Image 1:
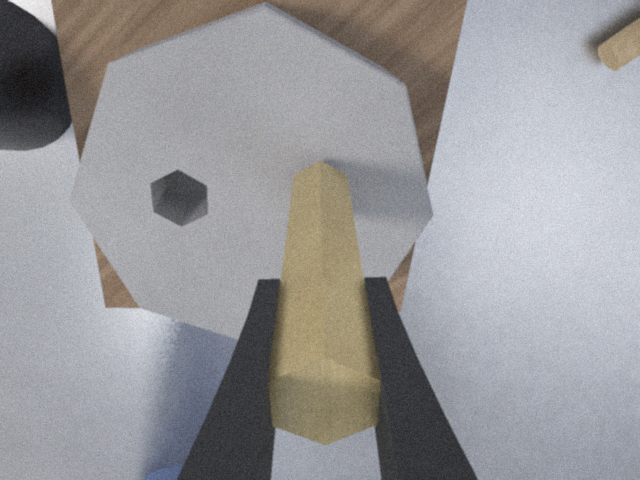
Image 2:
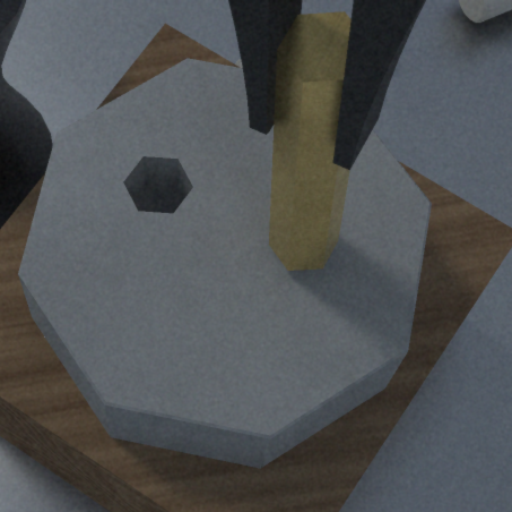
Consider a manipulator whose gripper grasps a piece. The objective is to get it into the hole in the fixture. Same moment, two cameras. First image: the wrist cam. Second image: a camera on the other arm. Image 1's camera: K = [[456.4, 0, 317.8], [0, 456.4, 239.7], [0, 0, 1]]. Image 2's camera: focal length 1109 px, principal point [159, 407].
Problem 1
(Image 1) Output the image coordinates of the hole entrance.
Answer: [179, 199]
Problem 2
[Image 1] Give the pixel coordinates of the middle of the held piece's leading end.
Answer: [320, 189]
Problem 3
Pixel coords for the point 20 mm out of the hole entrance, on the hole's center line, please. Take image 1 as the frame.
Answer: [165, 232]
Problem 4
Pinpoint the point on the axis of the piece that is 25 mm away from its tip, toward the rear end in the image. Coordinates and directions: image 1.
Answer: [321, 230]
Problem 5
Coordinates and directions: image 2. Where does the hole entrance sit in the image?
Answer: [158, 184]
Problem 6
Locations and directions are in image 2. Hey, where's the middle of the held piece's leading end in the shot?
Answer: [303, 242]
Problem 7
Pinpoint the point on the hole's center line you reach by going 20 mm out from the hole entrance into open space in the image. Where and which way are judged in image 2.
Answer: [157, 144]
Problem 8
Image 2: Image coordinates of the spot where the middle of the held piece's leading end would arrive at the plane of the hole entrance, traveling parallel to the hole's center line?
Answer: [302, 247]
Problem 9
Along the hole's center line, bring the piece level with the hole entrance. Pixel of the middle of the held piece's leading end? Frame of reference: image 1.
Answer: [319, 185]
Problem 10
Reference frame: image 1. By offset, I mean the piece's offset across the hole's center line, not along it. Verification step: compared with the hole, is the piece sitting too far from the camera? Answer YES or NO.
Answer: NO
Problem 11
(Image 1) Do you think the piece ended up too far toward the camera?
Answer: Yes
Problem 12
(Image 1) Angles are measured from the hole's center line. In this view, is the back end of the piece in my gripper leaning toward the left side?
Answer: Yes
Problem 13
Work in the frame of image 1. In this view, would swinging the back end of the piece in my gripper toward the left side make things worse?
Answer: Yes
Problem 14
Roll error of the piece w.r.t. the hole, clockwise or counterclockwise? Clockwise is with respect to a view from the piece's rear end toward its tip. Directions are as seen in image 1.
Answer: Counterclockwise
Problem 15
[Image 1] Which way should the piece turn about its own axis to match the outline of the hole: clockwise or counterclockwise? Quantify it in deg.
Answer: 5.9° clockwise
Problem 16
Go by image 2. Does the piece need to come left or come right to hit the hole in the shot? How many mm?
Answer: Left, 37.9 mm
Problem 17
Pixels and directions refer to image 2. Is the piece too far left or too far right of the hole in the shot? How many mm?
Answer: Right, 37.9 mm
